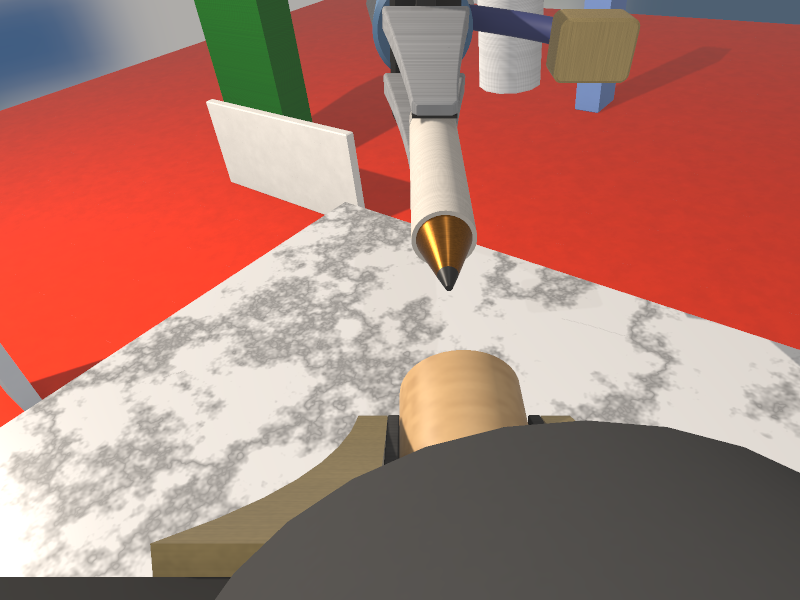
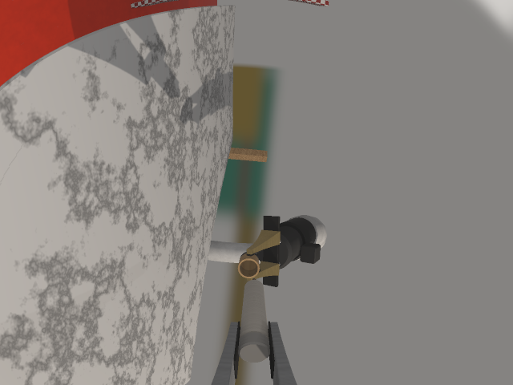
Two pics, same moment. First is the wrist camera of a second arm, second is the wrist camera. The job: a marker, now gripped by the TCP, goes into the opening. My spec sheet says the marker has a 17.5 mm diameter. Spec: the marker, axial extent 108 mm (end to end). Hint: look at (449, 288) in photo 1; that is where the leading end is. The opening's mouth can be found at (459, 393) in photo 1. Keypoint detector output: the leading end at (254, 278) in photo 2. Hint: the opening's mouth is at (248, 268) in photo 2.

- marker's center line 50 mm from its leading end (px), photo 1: (439, 189)
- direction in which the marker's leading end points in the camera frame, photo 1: [0.00, 0.62, -0.78]
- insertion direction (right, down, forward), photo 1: [0.00, 0.62, -0.78]
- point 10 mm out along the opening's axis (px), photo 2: (248, 271)
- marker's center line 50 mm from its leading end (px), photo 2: (254, 303)
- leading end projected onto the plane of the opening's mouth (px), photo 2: (254, 269)
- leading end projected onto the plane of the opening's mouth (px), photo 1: (457, 372)

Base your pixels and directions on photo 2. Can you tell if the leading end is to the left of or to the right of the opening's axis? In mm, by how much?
right, 6.2 mm

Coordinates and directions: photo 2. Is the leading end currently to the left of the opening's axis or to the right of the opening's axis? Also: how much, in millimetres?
right, 6.2 mm

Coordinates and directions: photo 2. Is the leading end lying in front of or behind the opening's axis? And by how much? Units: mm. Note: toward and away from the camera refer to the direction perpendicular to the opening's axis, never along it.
behind, 0.5 mm

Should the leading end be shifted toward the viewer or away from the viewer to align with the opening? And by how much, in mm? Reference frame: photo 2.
toward, 0.5 mm
